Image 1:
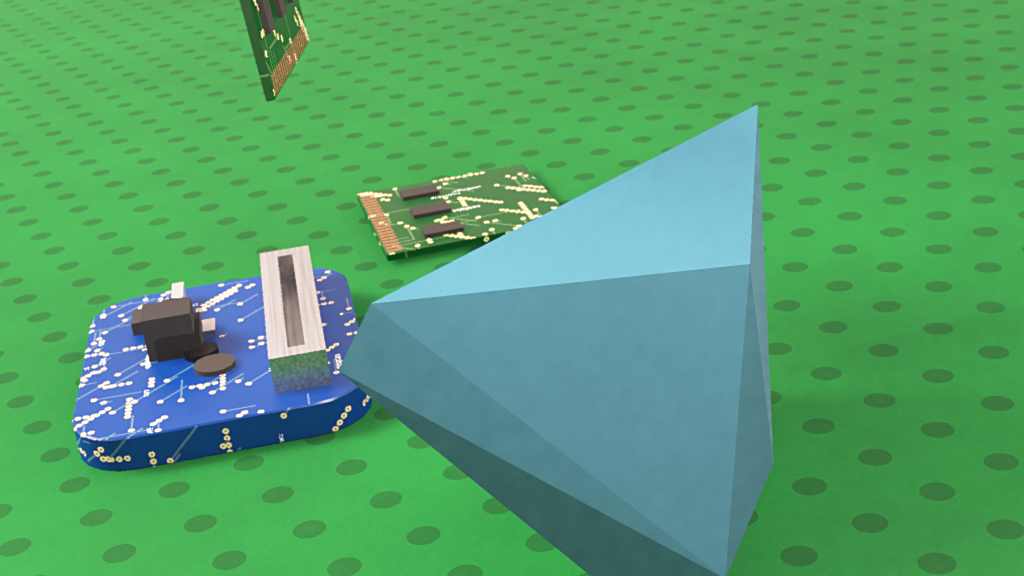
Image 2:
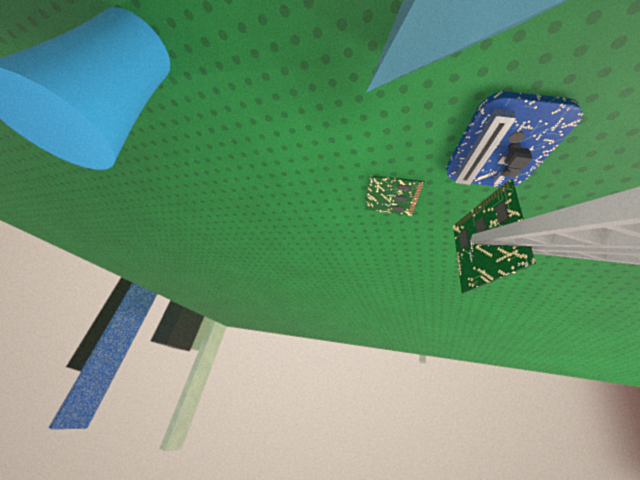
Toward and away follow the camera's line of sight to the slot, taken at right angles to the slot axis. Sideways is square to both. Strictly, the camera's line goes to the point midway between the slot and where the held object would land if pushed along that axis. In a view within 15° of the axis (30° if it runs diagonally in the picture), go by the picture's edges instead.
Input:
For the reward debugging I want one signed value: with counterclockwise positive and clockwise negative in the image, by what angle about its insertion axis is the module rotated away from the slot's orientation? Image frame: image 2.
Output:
-10°

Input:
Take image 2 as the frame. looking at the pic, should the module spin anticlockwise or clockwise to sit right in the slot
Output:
anticlockwise

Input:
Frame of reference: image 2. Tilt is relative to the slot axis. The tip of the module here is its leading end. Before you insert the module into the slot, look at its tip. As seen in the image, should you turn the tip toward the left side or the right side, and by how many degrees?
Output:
The right side, 3 degrees

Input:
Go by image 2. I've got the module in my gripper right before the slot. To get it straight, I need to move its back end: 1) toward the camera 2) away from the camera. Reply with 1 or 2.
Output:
1

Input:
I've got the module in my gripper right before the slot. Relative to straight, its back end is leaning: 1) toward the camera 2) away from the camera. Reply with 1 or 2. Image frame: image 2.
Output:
2

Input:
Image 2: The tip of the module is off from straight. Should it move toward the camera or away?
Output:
away

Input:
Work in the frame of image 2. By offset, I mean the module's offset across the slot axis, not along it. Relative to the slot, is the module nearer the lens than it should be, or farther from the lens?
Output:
Nearer

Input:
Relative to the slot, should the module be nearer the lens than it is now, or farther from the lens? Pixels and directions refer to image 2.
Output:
Farther

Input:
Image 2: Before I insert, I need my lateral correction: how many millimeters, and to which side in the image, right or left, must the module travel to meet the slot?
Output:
4 mm, right

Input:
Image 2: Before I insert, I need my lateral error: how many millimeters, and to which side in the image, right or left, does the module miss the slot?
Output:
4 mm, left
